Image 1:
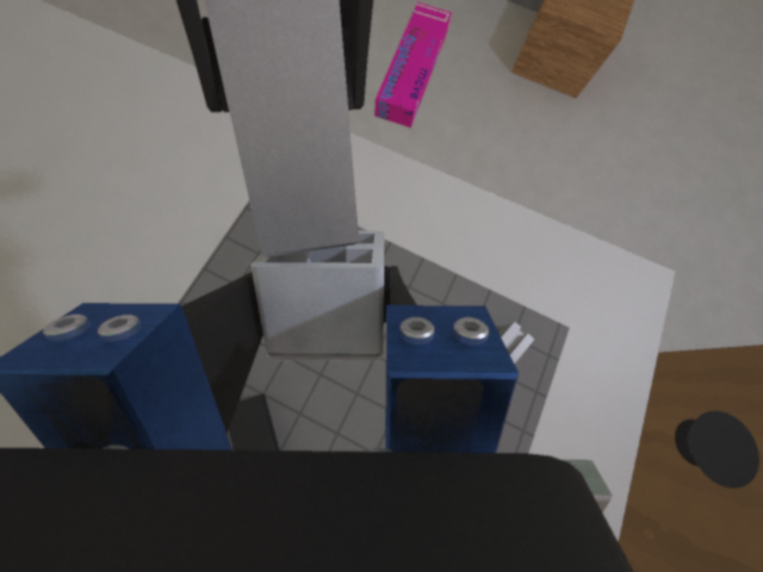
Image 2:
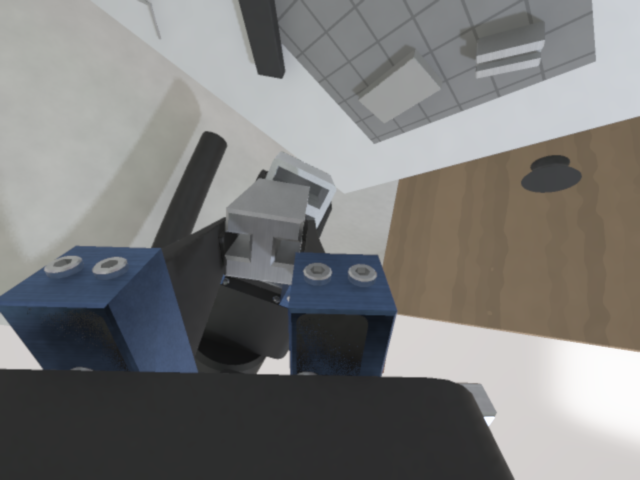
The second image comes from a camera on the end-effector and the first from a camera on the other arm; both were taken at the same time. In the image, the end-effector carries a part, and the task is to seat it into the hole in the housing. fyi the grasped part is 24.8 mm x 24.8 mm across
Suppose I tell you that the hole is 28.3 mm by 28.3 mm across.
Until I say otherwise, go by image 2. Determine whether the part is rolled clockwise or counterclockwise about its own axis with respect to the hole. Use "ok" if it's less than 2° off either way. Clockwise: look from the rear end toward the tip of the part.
Counterclockwise
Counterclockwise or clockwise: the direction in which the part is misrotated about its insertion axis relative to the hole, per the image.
counterclockwise
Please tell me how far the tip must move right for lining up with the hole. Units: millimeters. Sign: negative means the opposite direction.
5
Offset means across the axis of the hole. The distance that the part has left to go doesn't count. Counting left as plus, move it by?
-5 mm
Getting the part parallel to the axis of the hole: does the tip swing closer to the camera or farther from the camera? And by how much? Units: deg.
1° closer
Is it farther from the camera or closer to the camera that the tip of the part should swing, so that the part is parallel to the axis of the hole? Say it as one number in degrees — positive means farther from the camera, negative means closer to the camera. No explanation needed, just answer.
-1
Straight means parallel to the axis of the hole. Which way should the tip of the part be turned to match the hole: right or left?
Left
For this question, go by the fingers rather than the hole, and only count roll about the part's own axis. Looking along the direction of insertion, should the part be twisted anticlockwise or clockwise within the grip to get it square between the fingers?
anticlockwise
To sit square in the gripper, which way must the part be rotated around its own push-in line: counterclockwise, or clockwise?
It must be rotated counterclockwise, by 7 degrees.
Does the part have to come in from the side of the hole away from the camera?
Yes
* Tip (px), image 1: (308, 239)
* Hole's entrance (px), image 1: (326, 246)
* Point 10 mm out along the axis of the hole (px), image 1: (324, 213)
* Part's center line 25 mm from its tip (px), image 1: (294, 145)
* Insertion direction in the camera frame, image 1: [0.00, 0.91, 0.42]
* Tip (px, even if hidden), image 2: (282, 206)
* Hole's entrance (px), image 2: (293, 202)
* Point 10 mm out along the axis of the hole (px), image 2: (292, 208)
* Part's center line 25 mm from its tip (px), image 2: (274, 222)
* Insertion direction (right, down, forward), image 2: [-0.05, -0.41, 0.91]
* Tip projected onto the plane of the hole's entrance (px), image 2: (282, 204)
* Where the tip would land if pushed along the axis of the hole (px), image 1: (309, 249)
